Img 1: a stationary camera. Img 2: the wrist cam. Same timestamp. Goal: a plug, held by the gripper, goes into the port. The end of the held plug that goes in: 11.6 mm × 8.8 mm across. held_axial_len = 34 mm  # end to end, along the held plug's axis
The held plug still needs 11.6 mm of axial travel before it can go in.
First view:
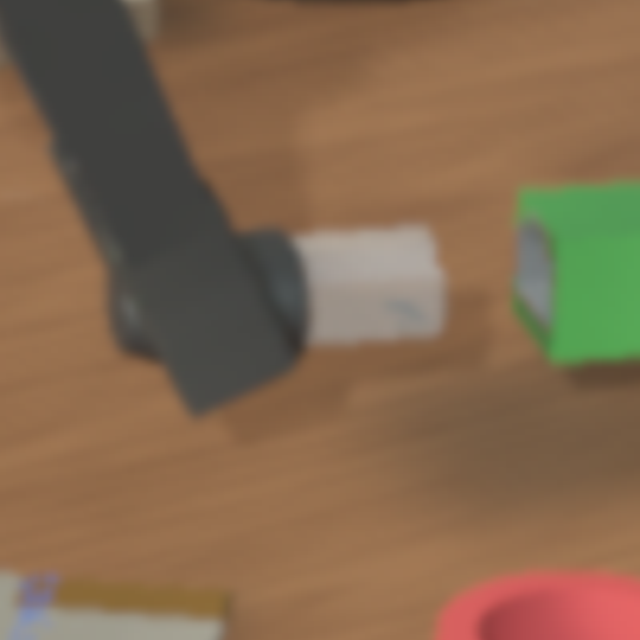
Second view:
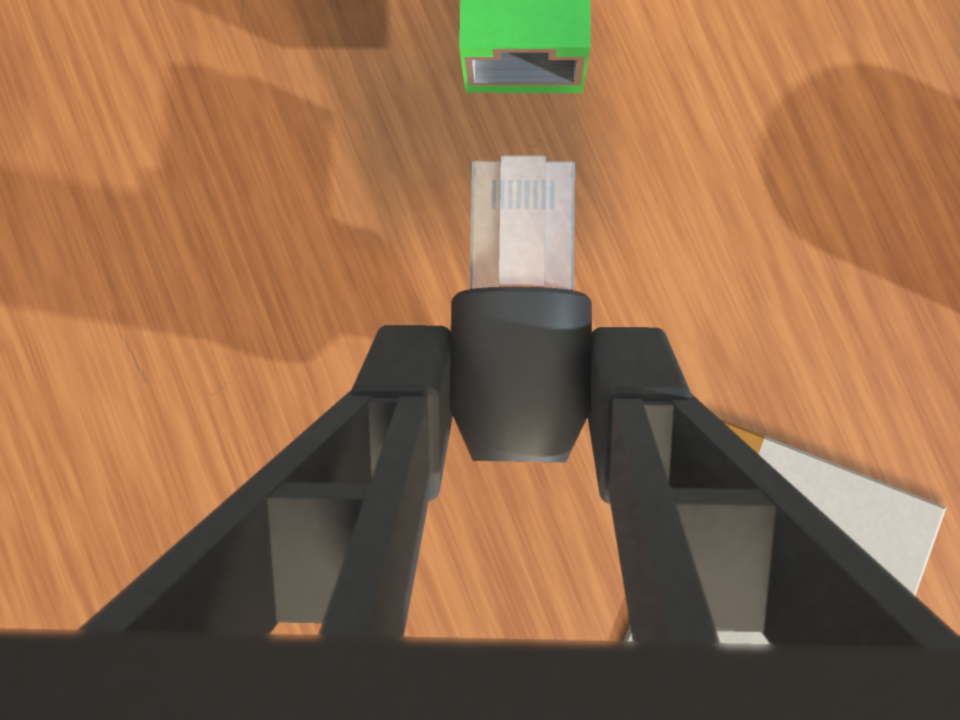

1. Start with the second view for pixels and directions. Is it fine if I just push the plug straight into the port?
Yes. It's lined up and straight, so push it straight in.
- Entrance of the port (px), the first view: (534, 275)
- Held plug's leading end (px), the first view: (429, 283)
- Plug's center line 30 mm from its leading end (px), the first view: (152, 305)
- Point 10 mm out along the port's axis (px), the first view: (444, 282)
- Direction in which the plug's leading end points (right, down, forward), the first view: [0.96, -0.10, 0.26]
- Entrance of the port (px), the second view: (524, 71)
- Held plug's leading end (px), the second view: (523, 168)
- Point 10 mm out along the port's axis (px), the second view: (523, 154)
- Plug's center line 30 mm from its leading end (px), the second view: (519, 426)
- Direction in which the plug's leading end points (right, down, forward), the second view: [0.02, -0.99, 0.10]
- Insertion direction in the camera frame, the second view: [0.02, -0.99, 0.11]
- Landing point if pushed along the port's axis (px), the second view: (524, 71)
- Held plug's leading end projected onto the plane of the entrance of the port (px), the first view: (534, 276)
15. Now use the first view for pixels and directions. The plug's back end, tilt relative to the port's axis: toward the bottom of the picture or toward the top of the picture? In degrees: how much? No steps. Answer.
0 deg
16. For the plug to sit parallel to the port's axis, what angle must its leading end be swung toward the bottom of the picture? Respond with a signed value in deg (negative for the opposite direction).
0
